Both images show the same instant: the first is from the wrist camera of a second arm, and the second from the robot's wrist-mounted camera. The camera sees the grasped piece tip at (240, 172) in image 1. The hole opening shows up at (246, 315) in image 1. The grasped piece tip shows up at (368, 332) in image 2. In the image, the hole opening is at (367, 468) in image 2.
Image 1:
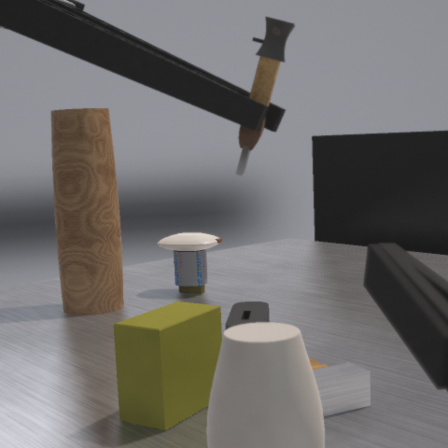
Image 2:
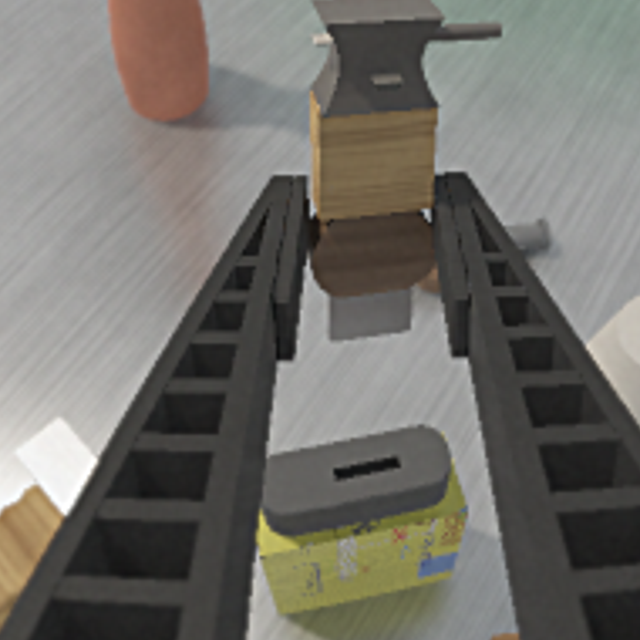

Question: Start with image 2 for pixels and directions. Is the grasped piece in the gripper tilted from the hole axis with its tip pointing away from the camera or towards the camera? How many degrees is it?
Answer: towards, 18°

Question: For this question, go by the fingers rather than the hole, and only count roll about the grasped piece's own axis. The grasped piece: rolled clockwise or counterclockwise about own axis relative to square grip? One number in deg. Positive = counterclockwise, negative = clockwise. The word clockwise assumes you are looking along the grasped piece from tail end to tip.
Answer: 13

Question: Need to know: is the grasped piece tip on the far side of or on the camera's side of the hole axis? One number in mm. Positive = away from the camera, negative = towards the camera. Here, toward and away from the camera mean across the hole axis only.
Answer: 0

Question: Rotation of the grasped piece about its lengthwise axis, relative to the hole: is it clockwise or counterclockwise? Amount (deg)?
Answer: 0°
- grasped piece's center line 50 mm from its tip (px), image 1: (278, 29)
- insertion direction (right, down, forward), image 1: [0.05, 0.99, 0.14]
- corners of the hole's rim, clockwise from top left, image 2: (332, 469), (398, 455), (401, 467), (335, 481)
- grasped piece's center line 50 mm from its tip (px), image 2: (376, 28)
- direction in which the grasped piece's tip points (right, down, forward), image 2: [-0.07, 0.87, 0.49]
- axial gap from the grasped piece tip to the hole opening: 51 mm
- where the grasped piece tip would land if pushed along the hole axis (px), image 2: (367, 468)
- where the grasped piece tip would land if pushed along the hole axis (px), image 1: (246, 315)

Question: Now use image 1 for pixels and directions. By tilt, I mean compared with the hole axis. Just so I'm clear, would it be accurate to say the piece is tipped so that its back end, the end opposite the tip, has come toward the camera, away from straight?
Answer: Yes
